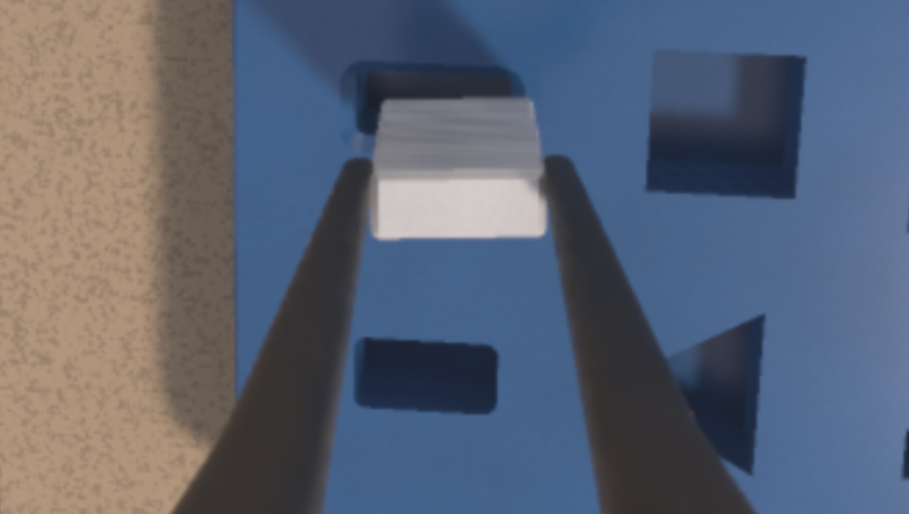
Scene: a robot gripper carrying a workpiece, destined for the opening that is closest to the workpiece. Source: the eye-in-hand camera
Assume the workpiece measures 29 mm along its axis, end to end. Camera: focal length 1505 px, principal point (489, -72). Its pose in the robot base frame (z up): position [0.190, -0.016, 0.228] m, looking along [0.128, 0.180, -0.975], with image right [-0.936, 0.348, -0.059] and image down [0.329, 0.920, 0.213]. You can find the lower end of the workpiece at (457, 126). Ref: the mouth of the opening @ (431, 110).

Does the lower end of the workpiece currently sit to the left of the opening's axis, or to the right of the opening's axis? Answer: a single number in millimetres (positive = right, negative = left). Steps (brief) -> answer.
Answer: Leading end at (457, 126), opening at (431, 110)
Gap along the axis ≈ 2.5 mm
Pushed straight in, it lands at (459, 119)
Its miss has a component of 29.0 px right
Scale that way ≈ 7.67 px/mm
Offset = 29.0 / 7.67 = 3.8 mm
=> 3.8

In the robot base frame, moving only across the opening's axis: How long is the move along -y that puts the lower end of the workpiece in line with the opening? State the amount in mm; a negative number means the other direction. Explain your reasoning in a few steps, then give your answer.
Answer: Move right ≈ -3.8 mm, along [-0.82, 0.57, 0.00]
Move to the far side ≈ -0.3 mm, along [0.57, 0.82, 0.00]
y: -3.8 × 0.57 + -0.3 × 0.82 = -2.4 mm
=> 2.4

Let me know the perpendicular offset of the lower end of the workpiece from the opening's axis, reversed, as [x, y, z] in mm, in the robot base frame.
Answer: [2.9, -2.4, 0.0]

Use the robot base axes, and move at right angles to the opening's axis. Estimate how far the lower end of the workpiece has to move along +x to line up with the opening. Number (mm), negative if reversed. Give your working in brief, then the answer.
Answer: Move right ≈ -3.8 mm, along [-0.82, 0.57, 0.00]
Move to the far side ≈ -0.3 mm, along [0.57, 0.82, 0.00]
x: -3.8 × -0.82 + -0.3 × 0.57 = 2.9 mm
=> 2.9

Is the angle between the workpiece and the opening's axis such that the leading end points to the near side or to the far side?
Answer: Far side

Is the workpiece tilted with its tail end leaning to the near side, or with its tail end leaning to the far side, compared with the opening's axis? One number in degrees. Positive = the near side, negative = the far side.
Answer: 3

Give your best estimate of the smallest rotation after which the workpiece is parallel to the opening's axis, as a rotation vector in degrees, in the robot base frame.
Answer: [0, 5, 0]

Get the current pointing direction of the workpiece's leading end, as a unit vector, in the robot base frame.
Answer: [0.09, 0.01, -1.00]

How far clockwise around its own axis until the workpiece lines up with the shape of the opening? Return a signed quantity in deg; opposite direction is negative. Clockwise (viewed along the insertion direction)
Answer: 2

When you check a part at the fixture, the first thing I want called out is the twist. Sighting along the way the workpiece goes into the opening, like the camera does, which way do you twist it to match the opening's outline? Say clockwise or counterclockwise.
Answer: clockwise

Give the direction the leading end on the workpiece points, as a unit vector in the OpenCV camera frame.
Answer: [-0.02, -0.18, 0.98]

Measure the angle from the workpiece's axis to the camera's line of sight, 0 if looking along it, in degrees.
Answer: 18

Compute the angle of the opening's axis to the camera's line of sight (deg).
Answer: 20

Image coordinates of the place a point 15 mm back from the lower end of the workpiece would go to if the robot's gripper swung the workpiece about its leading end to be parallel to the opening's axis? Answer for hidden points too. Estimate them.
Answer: (447, 169)

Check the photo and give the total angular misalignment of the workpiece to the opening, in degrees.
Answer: 5
